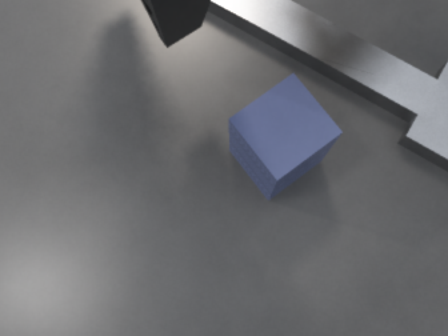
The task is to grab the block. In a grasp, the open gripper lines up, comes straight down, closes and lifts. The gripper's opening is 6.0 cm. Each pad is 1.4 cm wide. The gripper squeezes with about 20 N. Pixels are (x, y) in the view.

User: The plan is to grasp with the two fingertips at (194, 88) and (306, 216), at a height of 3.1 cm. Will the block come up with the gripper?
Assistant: Yes.
